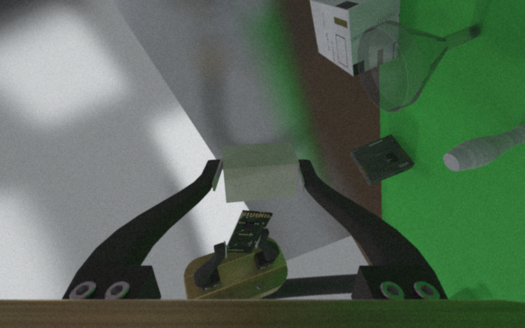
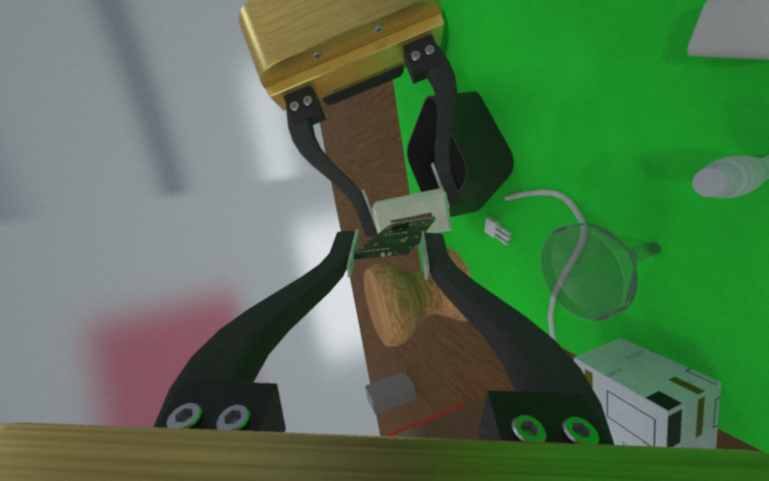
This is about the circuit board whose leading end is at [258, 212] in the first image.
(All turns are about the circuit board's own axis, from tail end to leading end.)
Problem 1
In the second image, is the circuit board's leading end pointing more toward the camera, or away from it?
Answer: away

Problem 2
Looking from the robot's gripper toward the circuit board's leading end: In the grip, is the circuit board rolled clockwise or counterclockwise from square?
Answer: counterclockwise
